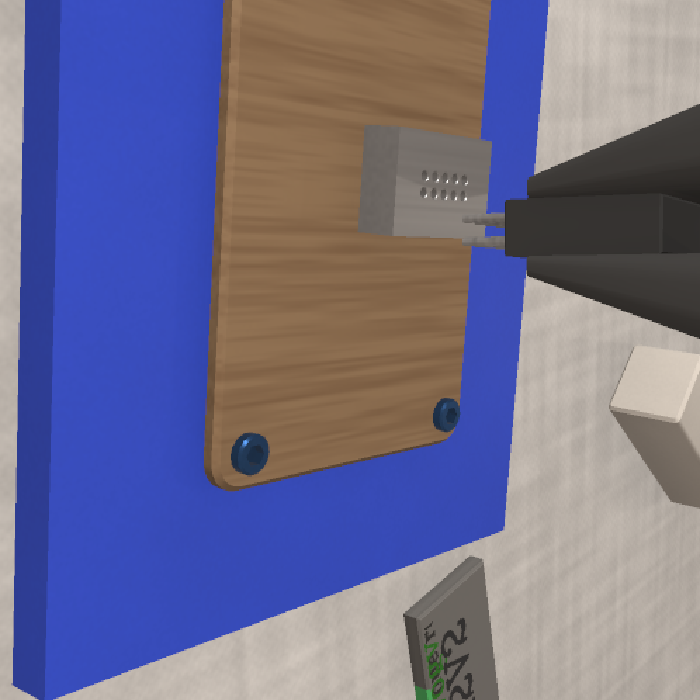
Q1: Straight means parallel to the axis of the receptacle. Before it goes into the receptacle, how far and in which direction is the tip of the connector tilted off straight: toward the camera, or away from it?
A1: 6° toward the camera
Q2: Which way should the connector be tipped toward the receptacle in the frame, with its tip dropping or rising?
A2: rising
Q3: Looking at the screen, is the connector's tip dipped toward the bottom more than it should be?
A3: Yes
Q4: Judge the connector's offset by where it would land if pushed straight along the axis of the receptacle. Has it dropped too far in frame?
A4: Yes
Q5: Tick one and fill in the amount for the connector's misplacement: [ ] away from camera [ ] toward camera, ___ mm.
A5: Toward camera, 31.8 mm
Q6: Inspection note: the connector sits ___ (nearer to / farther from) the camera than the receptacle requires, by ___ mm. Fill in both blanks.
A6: Nearer to, 31.8 mm
